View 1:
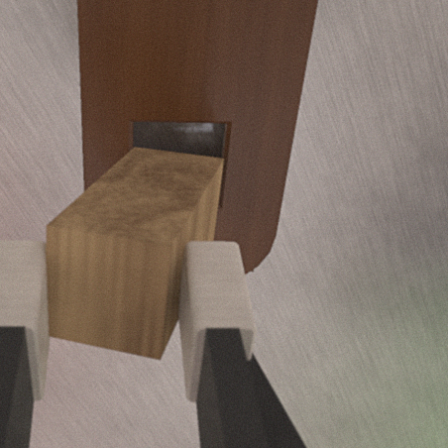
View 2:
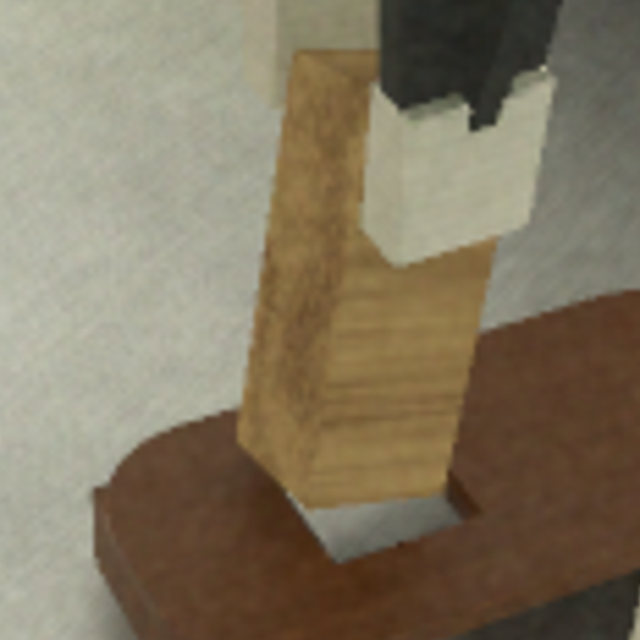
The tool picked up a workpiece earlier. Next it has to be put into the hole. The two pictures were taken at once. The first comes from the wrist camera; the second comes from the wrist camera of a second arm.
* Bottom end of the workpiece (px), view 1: [174, 196]
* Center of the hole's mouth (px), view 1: [177, 166]
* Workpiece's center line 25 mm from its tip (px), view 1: [148, 232]
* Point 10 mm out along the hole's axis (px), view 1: [178, 188]
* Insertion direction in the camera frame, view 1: [0.07, -0.61, 0.79]
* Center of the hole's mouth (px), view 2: [369, 484]
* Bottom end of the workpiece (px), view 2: [337, 467]
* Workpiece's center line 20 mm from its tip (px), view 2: [361, 332]
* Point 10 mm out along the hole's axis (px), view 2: [376, 432]
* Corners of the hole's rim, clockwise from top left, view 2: [266, 458], [398, 416], [475, 512], [337, 558]
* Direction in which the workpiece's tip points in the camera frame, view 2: [-0.11, 0.86, 0.50]
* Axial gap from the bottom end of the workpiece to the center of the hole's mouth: 5 mm
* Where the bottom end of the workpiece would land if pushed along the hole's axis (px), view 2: [334, 493]
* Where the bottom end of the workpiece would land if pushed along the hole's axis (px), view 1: [174, 185]

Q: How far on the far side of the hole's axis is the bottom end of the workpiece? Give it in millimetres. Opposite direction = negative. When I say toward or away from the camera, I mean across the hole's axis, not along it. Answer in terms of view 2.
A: -2

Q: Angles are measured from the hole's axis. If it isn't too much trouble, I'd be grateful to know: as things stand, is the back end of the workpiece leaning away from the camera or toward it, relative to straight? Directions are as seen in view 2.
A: Away

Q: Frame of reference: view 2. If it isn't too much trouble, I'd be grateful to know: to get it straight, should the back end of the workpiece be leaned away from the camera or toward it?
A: Toward

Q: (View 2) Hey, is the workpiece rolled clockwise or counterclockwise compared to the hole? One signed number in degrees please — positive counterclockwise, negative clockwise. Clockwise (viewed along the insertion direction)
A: -1

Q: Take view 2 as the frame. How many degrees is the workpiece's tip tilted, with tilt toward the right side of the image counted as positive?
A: -4°

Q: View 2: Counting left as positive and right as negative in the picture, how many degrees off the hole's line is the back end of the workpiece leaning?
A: -4°

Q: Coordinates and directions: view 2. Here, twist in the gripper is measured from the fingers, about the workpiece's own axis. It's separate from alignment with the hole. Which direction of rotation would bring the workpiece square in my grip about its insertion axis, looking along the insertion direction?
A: Counterclockwise

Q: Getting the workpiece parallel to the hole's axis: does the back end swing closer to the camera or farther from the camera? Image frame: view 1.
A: Farther

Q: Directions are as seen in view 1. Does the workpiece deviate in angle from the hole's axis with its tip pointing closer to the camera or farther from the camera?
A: Farther

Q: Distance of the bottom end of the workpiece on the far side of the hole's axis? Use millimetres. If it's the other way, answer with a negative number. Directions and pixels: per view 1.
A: 5

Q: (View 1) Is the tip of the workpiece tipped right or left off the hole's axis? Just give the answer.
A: Right

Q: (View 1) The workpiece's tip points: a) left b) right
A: b
